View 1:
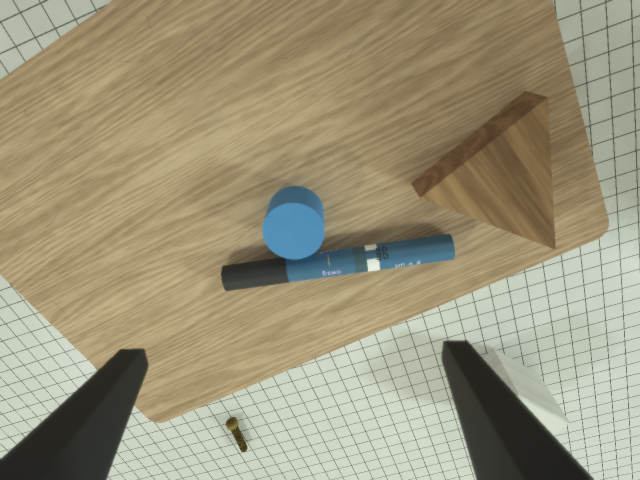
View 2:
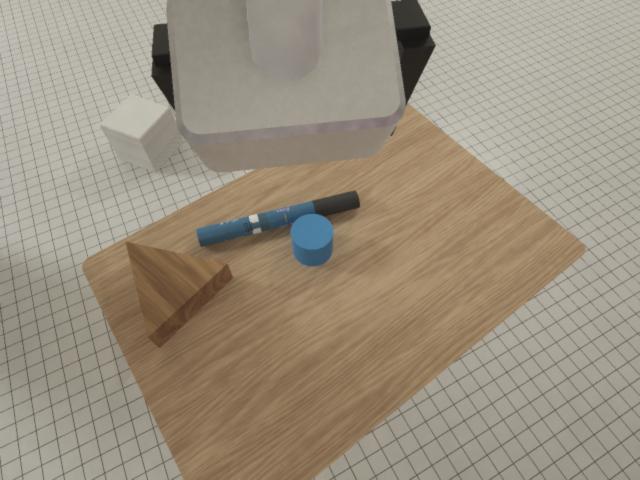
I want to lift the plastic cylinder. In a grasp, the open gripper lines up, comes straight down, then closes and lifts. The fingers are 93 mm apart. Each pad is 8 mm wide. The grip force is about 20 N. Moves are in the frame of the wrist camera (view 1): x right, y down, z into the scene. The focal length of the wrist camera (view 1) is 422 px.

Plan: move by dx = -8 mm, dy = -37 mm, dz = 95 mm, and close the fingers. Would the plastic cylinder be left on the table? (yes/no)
yes
